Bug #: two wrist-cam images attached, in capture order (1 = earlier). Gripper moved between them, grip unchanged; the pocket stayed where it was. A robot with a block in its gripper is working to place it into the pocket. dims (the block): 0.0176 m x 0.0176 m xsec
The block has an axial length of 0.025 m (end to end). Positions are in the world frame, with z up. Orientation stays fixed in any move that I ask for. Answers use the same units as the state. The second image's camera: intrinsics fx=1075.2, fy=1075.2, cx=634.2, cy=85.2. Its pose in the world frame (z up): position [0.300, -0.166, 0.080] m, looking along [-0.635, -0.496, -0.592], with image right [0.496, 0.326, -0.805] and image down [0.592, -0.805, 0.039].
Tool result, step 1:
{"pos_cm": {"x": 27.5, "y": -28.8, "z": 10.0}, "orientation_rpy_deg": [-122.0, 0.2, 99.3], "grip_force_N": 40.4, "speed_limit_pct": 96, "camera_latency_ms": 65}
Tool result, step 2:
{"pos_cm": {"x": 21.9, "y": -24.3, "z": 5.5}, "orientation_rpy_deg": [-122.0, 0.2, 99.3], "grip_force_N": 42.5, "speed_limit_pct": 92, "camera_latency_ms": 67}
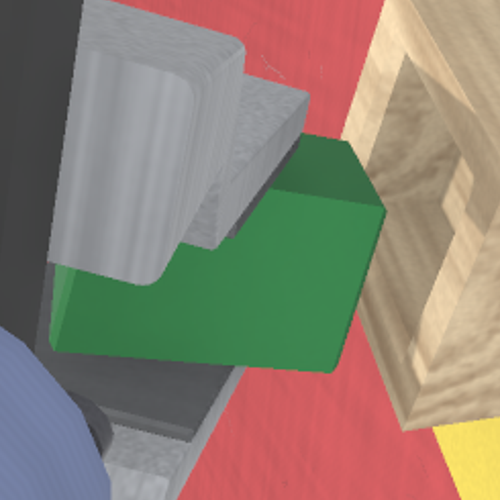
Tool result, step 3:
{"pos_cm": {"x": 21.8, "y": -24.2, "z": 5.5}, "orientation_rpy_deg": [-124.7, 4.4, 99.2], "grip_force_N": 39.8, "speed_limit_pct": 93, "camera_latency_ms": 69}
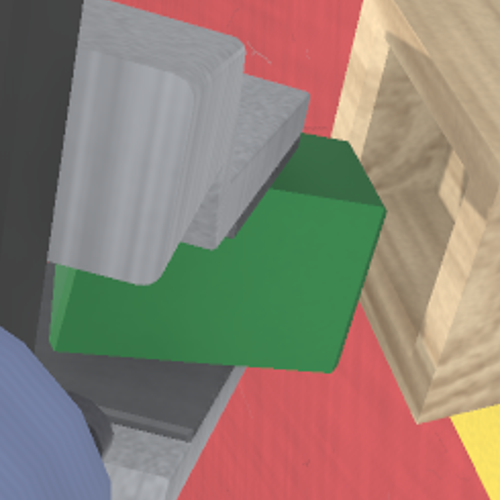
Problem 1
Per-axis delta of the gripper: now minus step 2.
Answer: {"x": -0.1, "y": 0.1, "z": 0.0}
